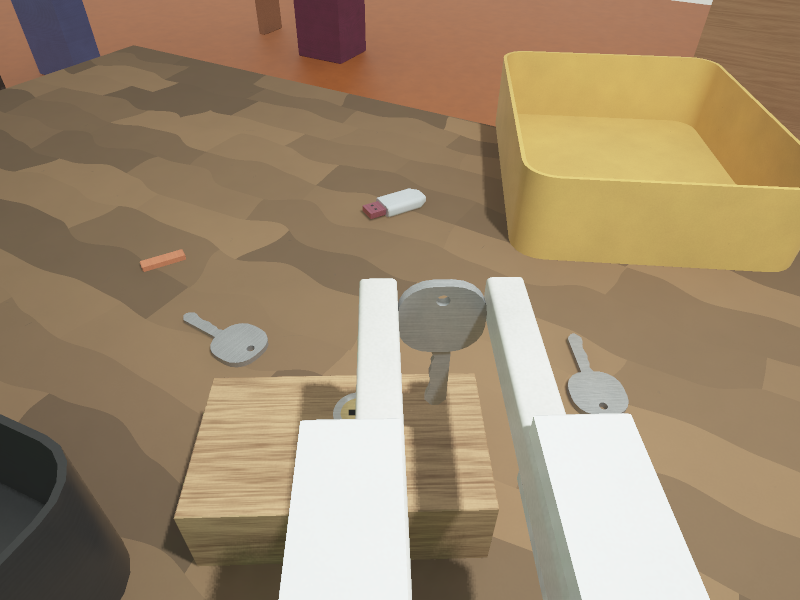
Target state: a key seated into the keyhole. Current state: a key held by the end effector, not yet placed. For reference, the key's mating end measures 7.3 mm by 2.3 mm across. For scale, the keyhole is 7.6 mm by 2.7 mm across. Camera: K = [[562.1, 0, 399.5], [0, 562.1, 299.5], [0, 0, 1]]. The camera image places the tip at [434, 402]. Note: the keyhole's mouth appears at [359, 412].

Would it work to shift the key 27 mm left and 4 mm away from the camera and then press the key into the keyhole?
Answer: Yes. It's already straight, so go ahead.
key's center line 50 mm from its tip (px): [443, 290]
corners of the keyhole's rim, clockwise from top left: [348, 409], [369, 409], [369, 415], [348, 415]
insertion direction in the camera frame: [-0.01, 0.76, 0.65]
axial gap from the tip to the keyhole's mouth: 11 mm
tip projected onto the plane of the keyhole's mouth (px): [432, 422]
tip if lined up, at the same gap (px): [357, 392]
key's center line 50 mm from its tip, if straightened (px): [443, 291]
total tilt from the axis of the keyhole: 0°
